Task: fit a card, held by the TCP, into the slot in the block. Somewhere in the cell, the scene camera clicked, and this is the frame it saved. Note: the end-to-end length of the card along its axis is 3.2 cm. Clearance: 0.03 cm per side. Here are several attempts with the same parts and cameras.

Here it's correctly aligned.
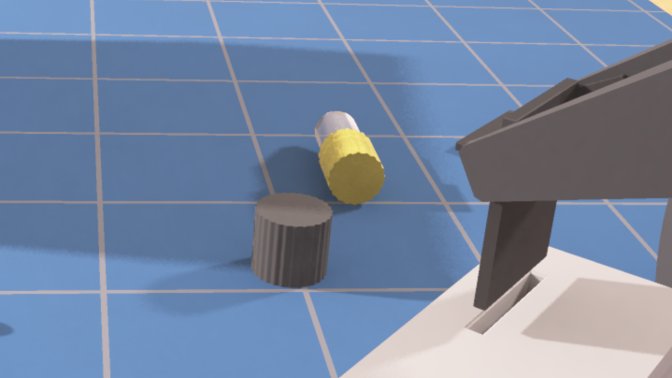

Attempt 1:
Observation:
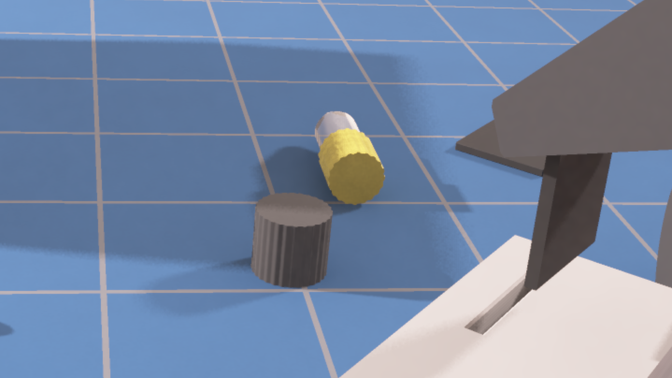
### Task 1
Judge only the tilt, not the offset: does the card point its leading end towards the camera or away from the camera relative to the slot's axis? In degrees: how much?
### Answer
towards, 2°
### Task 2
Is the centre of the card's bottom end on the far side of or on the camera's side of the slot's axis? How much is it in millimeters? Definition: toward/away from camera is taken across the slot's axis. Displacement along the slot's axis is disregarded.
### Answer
camera's side, 1.6 mm
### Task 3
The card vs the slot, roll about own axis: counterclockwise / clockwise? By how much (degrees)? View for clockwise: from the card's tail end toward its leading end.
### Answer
0°
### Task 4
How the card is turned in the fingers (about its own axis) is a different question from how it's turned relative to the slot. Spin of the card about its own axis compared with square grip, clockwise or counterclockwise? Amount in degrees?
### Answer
counterclockwise, 26°
